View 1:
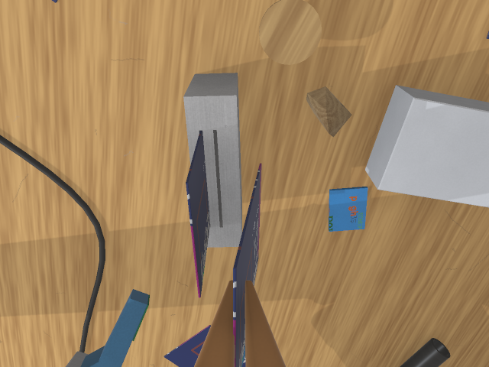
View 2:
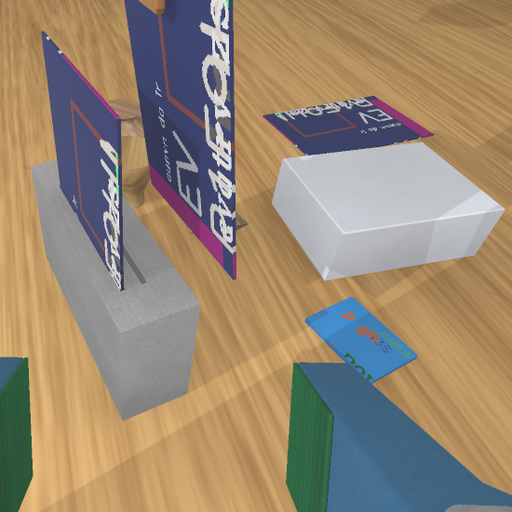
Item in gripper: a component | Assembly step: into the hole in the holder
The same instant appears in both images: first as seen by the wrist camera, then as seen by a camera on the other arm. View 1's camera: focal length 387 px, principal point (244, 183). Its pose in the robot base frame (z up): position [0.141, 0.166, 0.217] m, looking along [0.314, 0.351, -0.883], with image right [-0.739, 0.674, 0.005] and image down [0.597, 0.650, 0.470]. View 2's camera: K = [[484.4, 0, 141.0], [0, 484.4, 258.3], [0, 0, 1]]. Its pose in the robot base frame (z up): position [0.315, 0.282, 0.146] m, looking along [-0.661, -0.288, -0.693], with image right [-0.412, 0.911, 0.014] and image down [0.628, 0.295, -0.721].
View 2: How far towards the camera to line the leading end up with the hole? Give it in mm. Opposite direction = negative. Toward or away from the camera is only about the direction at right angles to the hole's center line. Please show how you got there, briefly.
View 2: leading end at (188, 225), hole at (107, 226)
View 1: leading end at (259, 213), hole at (218, 181)
Let g be the gap along the axis, d the offset away from view 2's camera, and s the offset to the right in view 2
s ≈ 24.9 mm
In view 2 it looks -0.9 mm out along the axis: 0.77 g + 0.64 d - 0.07 s = -0.9
In view 1 it looks 13.4 mm out along the axis: 0.47 g - 0.84 d + 0.26 s = 13.4
Solving: g = 5.4 mm, d = -5.2 mm
Final answer: -5.2
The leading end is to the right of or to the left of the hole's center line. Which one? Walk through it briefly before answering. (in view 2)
Leading end at (188, 225), hole at (107, 226)
Gap along the axis ≈ 5.4 mm
Pushed straight in, it lands at (187, 239)
Its miss has a component of 79.4 px to the right
Scale that way ≈ 3.19 px/mm
Offset = 79.4 / 3.19 = 24.9 mm
Final answer: right
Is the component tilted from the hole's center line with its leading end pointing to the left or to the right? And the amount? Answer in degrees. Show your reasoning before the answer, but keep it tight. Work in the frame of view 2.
Leading end at (188, 225)
50 mm back along its center line: (172, 58)
If it were straight, that would be at (206, 59)
The difference has a component of 33.1 px to the left
At about 4.31 px/mm, that's 33.1 / 4.31 = 7.7 mm
Its rear end leans asin(7.7 / 50) = 9° that way, so its leading end points to the right
Final answer: right, 9 degrees
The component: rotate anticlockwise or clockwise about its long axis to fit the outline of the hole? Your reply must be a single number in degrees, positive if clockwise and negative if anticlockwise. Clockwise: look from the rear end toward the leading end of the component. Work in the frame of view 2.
-2
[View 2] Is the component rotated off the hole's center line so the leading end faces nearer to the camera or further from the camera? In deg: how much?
nearer, 2 degrees
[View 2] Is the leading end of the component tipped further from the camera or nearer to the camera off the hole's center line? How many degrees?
nearer, 2 degrees
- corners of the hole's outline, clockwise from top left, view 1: (213, 131), (216, 131), (222, 226), (219, 226)
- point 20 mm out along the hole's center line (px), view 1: (216, 202)
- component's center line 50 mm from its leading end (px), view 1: (247, 272)
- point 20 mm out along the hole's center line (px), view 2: (105, 172)
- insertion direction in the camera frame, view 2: [-0.01, 0.72, 0.69]
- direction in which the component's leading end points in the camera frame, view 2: [0.14, 0.74, 0.66]
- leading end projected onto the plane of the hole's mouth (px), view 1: (258, 207)
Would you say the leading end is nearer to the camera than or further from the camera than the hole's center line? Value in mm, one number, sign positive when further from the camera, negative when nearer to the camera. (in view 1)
14.8
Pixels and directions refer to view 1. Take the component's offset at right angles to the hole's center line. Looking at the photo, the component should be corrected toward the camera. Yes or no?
Yes
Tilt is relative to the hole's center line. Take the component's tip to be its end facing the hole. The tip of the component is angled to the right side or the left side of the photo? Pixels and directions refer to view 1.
It is angled to the right side.
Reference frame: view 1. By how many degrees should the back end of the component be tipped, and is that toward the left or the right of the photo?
7°, toward the right.
